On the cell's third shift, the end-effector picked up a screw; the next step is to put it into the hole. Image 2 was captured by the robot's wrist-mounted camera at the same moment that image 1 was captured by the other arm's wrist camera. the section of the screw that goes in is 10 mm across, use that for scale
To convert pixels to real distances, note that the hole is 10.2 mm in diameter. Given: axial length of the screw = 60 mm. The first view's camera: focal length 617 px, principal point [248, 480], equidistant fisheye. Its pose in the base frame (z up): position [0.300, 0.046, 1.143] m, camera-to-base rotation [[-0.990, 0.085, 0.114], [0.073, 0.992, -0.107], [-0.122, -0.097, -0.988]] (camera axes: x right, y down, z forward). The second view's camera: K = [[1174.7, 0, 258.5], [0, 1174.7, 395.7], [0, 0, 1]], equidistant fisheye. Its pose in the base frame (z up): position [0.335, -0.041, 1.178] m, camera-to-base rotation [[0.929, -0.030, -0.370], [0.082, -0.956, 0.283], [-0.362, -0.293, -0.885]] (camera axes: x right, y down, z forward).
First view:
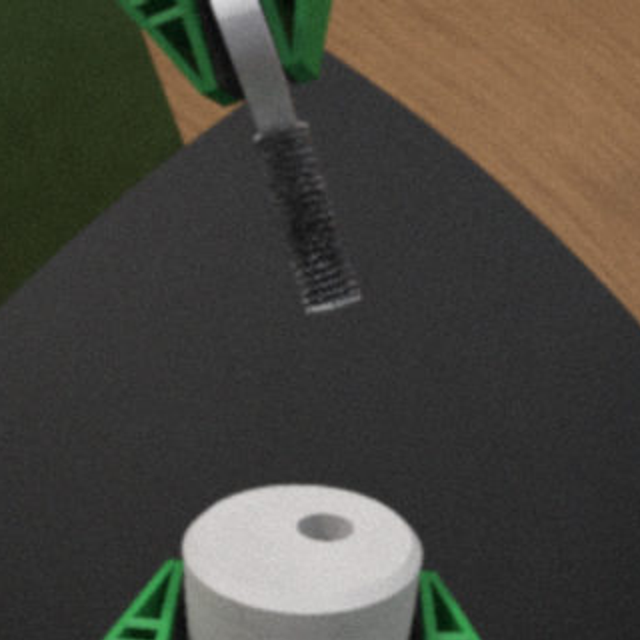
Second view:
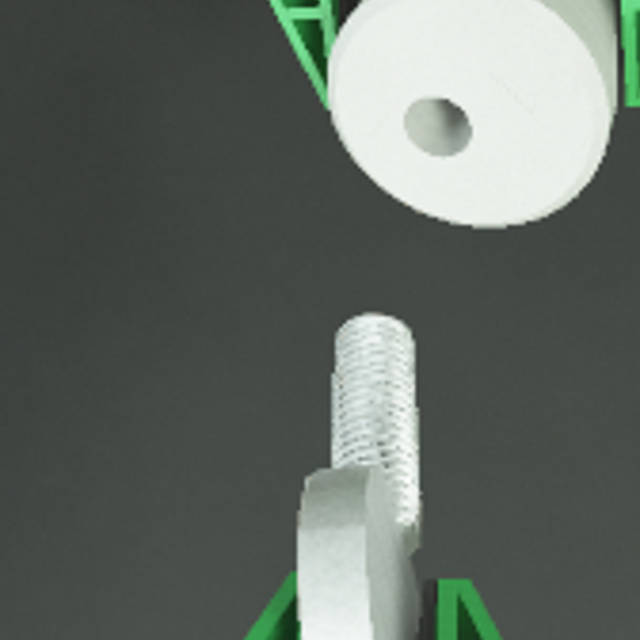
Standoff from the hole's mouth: 37 mm
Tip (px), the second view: [373, 341]
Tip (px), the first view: [333, 306]
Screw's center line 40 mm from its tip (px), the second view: [375, 611]
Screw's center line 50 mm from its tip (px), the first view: [246, 36]
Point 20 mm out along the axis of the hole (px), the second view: [399, 204]
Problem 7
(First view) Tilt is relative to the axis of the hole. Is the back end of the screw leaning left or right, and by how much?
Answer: Left, 18°
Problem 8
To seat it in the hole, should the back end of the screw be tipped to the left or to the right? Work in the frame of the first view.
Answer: right
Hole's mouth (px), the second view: [437, 127]
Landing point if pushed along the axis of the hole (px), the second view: [447, 180]
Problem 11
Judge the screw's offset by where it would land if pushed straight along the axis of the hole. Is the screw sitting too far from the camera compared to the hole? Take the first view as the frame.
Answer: Yes
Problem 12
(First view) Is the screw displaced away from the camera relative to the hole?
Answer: Yes
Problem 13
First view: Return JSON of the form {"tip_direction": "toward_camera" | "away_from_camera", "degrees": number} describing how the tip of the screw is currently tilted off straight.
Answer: {"tip_direction": "toward_camera", "degrees": 4}
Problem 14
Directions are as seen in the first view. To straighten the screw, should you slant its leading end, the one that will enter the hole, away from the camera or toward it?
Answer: away
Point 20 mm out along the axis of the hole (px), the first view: [331, 418]
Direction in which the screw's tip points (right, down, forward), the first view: [0.29, 0.91, 0.30]
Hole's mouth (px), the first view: [325, 526]
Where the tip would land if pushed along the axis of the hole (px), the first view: [325, 503]
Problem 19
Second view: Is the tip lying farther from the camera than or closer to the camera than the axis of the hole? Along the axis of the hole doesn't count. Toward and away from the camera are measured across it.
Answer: Farther
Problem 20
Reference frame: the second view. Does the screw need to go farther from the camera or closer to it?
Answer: Closer to the camera, by 8 mm.
